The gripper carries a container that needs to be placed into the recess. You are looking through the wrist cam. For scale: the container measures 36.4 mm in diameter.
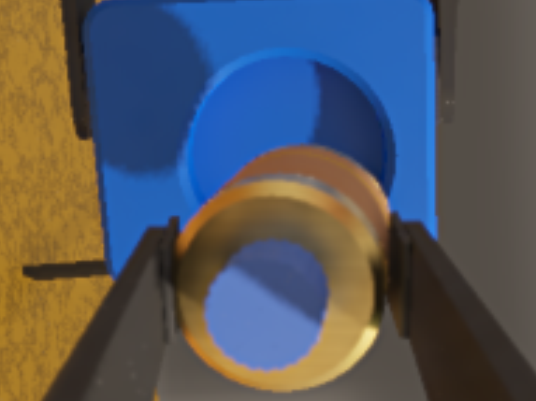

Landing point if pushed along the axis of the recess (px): (306, 208)
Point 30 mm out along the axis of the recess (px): (282, 180)
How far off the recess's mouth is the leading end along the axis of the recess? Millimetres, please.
Hard to tell when looking along the axis: about 7 to 31 mm. A side view would settle it.
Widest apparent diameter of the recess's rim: 202 px
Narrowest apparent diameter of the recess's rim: 200 px
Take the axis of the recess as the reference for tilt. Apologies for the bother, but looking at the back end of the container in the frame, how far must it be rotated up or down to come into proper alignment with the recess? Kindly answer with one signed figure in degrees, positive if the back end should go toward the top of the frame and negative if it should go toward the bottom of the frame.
+2°
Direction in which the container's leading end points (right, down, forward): [0.12, -0.28, 0.95]
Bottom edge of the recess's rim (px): (286, 258)
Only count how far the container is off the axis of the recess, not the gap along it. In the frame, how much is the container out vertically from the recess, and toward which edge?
11 mm, toward the bottom edge
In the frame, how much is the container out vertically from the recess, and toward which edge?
11 mm, toward the bottom edge
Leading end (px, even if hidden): (305, 229)
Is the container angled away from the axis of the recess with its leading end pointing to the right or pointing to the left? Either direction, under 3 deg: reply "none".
Right
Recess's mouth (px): (286, 160)
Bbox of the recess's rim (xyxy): [185, 57, 386, 258]
